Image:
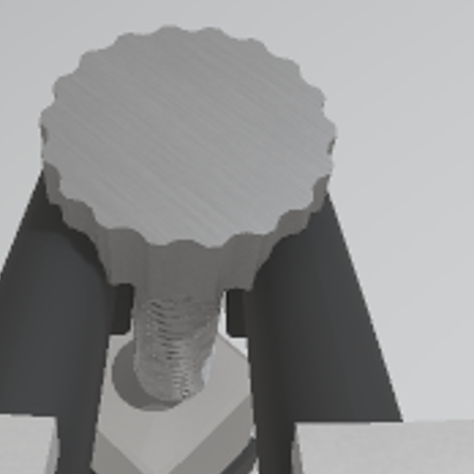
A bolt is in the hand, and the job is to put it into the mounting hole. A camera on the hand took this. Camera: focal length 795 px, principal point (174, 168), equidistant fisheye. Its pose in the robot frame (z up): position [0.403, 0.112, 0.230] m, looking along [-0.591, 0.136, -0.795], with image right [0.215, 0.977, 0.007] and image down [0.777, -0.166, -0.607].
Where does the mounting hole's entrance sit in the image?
(153, 372)

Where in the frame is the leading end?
(172, 367)

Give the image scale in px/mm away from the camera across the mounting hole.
4.5

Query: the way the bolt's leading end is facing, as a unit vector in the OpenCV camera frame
[-0.03, 0.63, 0.77]

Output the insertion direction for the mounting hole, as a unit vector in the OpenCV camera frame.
[-0.01, 0.61, 0.80]

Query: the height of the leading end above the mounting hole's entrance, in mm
1.1

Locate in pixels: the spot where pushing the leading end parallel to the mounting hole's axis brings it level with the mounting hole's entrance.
(172, 370)

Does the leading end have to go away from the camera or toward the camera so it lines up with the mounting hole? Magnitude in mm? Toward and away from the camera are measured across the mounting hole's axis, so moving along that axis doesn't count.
0.5 mm toward

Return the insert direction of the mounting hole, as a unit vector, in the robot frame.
[0.00, 0.00, -1.00]

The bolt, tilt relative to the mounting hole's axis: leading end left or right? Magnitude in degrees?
1° left

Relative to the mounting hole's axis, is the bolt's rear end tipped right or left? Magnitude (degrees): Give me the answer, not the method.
1° right

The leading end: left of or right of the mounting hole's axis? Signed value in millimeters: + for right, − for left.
+3.9

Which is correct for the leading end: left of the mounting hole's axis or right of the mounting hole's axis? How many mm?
3.9 mm right

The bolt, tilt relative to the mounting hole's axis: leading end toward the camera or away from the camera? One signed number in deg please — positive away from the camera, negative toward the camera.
-2

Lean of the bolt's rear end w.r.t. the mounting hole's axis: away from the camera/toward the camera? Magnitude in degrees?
2° away

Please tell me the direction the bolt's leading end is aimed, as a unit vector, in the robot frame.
[0.03, -0.03, -1.00]
